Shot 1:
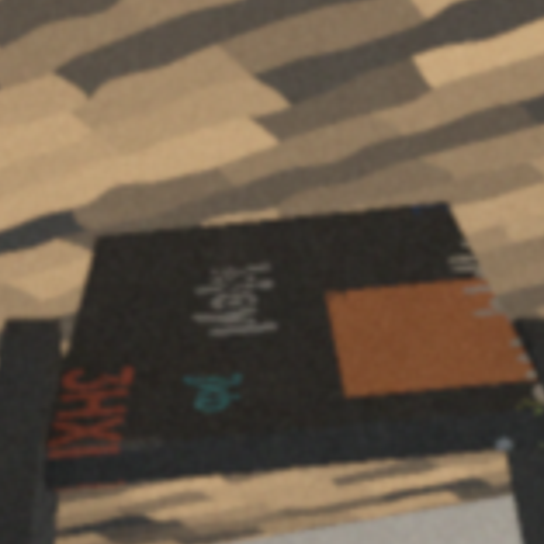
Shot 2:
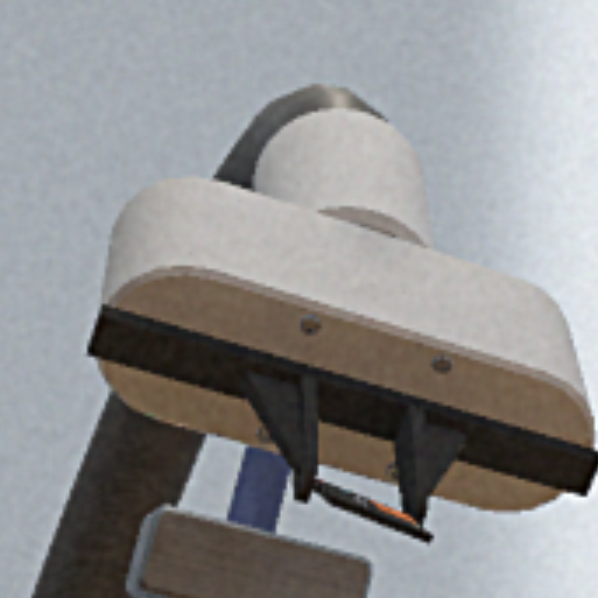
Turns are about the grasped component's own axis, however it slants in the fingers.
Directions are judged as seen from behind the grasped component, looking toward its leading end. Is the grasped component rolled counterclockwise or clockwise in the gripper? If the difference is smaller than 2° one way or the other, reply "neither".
counterclockwise

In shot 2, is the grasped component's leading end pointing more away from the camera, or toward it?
toward

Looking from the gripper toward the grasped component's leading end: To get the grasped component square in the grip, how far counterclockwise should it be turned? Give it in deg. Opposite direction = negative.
-6

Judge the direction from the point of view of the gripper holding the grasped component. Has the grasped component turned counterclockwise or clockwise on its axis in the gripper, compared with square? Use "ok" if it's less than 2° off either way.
counterclockwise

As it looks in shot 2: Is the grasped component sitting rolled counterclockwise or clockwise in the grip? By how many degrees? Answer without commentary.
clockwise, 6°
